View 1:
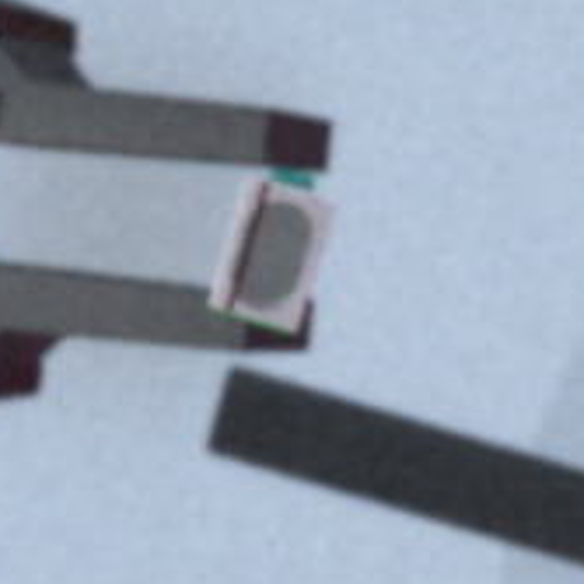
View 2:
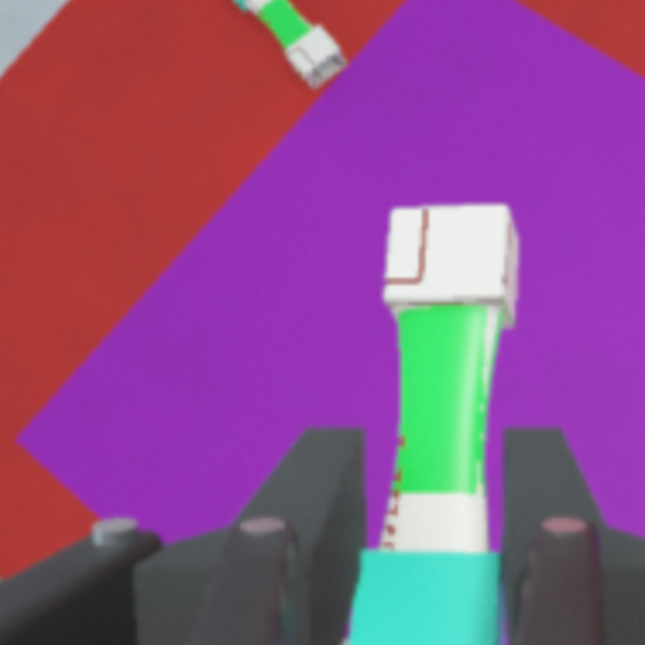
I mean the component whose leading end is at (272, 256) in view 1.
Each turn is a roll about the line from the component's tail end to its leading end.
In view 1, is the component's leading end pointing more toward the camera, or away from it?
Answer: toward
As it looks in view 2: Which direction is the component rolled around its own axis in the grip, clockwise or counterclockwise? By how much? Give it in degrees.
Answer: counterclockwise, 11°
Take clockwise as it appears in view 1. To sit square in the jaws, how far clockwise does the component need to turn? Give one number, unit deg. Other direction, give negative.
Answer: -11
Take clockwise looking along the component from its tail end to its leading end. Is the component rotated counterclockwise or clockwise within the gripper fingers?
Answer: counterclockwise
